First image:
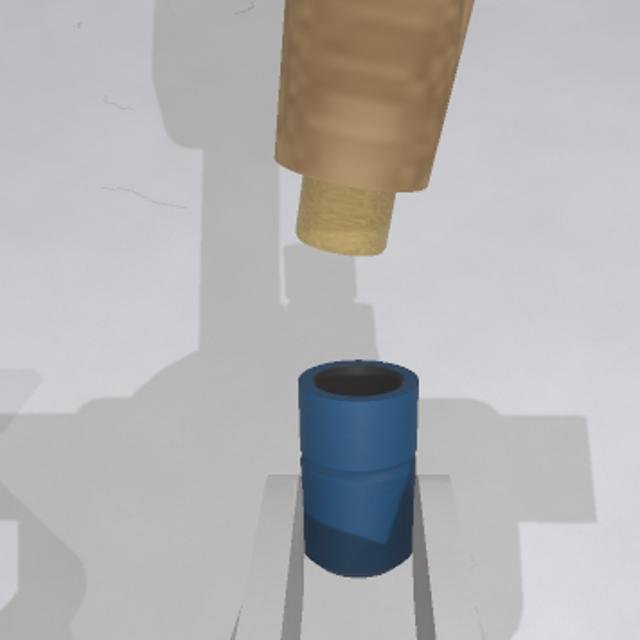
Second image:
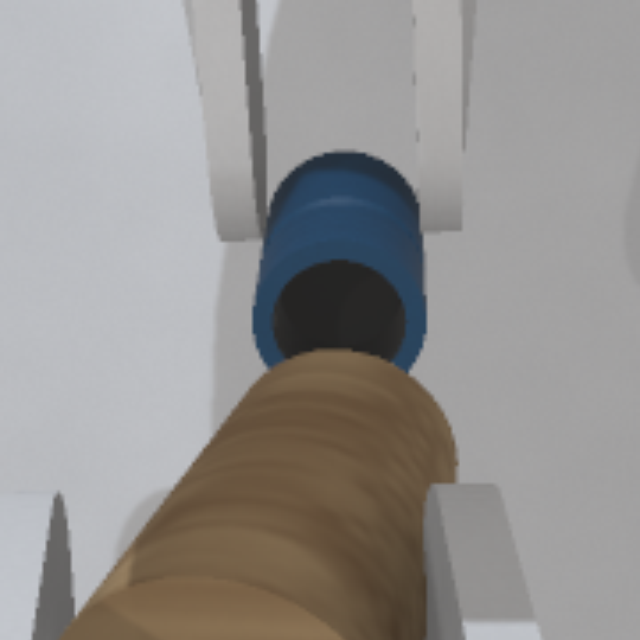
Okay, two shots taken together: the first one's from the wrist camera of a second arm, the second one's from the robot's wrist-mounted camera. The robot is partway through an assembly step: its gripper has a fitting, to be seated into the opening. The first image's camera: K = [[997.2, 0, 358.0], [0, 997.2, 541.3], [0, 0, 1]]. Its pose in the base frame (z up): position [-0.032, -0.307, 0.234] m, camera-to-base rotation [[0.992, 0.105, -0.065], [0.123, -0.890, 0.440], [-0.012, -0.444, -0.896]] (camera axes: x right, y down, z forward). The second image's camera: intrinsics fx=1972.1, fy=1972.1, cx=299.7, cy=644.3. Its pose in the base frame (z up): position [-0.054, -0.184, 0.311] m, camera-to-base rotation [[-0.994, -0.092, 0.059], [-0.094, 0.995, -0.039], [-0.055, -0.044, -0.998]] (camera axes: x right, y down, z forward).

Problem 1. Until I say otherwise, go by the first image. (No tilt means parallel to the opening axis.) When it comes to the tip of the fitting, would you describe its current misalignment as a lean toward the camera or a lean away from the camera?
Away
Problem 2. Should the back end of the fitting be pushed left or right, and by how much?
Left, 10°
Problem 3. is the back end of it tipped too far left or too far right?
right
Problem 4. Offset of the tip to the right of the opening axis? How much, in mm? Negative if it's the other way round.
-2.5
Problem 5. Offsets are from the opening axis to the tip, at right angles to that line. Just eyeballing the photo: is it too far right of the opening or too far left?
It's too far left.
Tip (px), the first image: [340, 242]
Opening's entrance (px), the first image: [358, 379]
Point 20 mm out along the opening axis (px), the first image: [358, 237]
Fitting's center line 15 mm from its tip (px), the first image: [358, 125]
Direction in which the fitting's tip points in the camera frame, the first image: [-0.17, 0.85, 0.51]
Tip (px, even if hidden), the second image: [361, 415]
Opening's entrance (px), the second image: [339, 323]
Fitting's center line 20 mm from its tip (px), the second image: [318, 512]
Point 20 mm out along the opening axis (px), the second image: [334, 409]
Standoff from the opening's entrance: 19.1 mm
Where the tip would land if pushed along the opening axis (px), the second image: [364, 332]
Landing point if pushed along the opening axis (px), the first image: [341, 377]
